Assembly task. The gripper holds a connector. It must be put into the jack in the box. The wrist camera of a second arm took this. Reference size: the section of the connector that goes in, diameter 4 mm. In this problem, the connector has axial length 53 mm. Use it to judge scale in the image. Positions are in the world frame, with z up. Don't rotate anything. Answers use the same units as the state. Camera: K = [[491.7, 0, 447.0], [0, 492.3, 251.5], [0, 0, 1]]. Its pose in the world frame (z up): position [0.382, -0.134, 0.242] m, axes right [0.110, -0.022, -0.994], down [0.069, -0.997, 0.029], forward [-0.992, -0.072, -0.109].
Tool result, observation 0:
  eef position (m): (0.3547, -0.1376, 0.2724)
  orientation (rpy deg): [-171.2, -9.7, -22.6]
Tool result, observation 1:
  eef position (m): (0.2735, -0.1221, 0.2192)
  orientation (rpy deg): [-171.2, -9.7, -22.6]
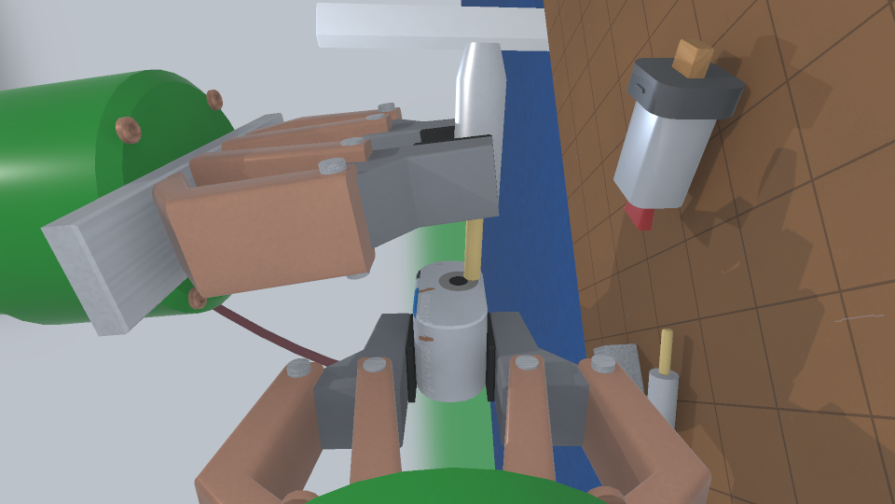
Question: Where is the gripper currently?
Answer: (0.2735, -0.1221, 0.2192)
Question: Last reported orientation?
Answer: [-171.2, -9.7, -22.6]
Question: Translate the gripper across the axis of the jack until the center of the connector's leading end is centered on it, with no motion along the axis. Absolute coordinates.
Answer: (0.2735, -0.1222, 0.2226)
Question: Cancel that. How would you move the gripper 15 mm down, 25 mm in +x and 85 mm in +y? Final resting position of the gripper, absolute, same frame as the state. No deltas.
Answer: (0.2985, -0.0371, 0.2042)
